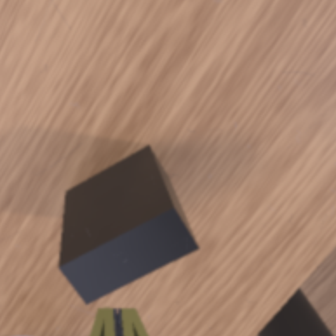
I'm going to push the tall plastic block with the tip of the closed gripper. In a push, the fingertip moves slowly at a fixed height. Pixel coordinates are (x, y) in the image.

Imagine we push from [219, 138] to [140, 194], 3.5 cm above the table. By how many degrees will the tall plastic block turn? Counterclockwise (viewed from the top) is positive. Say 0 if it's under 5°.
0
